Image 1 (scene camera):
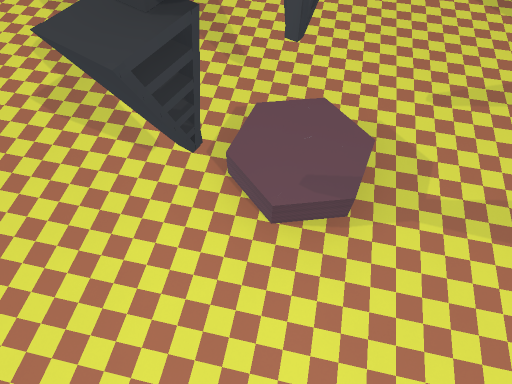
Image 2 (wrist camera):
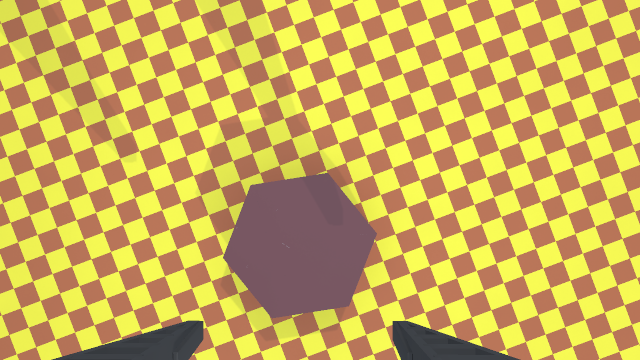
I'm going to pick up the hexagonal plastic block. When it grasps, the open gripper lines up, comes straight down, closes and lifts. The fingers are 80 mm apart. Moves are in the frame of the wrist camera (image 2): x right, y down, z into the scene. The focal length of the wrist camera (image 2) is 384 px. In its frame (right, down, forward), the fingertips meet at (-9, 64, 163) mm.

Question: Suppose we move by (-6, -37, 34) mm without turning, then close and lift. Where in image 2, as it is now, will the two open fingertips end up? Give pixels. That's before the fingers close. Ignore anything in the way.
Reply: (212, 232) and (368, 232)

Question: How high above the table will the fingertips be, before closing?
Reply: 8 mm

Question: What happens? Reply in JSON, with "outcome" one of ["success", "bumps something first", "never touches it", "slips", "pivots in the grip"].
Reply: {"outcome": "bumps something first"}
